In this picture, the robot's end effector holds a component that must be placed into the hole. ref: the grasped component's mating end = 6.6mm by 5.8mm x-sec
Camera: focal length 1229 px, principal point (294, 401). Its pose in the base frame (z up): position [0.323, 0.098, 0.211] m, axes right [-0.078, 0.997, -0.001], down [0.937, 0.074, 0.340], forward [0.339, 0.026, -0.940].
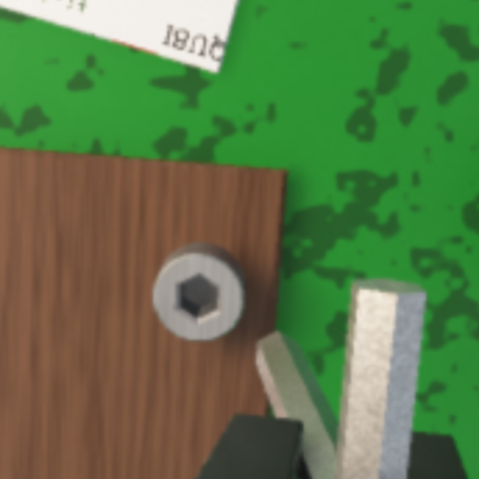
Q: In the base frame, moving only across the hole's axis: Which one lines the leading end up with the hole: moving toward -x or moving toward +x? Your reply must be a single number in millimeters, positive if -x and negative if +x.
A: -1
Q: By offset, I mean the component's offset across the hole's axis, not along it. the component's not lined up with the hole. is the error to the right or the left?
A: to the right
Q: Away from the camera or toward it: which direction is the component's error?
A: Toward the camera.
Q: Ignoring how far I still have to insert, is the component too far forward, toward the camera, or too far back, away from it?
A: It's too far forward.
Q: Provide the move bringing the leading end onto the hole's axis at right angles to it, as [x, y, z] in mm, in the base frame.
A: [1.1, -13.4, 0.0]
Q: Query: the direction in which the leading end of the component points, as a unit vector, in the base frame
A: [0.05, -0.12, -0.99]
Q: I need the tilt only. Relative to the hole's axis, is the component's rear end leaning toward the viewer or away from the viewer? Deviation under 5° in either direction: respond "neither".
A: neither
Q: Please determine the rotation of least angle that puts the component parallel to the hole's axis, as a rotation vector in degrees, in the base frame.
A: [7, 3, 0]
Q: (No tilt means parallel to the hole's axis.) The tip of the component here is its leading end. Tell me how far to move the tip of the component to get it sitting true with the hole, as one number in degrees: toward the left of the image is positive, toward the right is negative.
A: -7°
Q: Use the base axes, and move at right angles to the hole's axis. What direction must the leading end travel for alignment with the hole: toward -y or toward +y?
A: -y
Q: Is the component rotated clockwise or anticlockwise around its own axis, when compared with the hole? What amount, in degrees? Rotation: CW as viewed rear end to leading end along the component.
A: 0°
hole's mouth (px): (198, 298)
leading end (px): (276, 352)
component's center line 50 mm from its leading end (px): (330, 474)
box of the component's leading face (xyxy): [256, 331, 296, 373]
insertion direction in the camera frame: [0.00, -0.34, 0.94]
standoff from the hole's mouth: 30 mm
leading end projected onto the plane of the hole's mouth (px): (279, 298)
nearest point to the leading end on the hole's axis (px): (183, 352)
